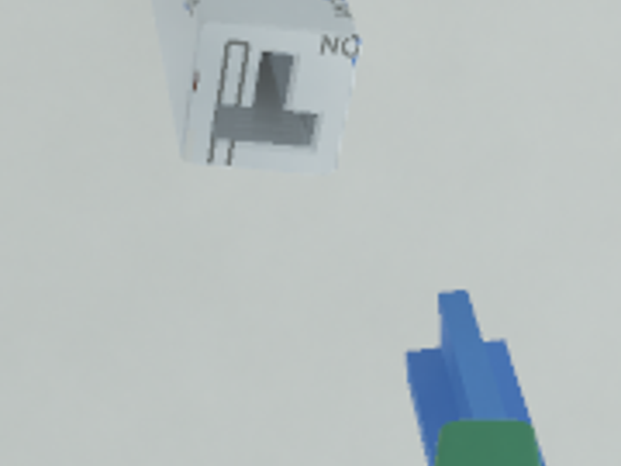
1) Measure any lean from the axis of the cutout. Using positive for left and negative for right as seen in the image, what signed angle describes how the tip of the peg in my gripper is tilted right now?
-3°

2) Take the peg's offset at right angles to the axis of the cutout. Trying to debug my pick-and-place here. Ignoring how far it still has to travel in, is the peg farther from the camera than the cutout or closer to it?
Farther

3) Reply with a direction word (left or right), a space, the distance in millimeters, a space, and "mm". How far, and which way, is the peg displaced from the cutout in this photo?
right 12.5 mm

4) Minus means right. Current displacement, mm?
-12.5 mm

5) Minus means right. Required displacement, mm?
12.5 mm

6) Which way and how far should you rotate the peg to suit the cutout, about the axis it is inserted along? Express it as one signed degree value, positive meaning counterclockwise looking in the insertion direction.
-15°

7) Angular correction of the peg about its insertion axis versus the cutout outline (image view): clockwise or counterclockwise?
clockwise

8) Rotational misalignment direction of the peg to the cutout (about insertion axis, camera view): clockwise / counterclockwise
counterclockwise

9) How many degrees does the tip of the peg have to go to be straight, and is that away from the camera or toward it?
4°, toward the camera

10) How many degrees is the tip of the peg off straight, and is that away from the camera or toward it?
4°, away from the camera

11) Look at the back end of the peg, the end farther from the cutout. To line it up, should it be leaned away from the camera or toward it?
Away
